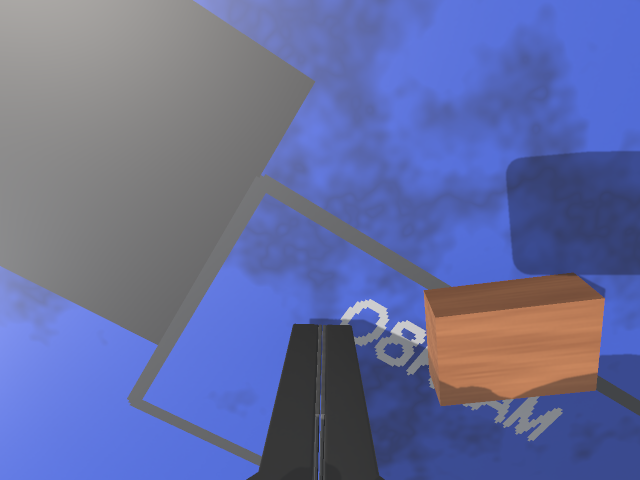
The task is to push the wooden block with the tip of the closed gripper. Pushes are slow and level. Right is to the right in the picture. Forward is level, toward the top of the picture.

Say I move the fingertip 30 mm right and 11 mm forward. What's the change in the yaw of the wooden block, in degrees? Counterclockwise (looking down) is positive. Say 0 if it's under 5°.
-9

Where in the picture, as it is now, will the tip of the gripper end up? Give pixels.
[456, 321]

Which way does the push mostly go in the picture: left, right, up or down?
right

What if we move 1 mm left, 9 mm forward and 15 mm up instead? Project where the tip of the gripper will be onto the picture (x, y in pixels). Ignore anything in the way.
[317, 372]
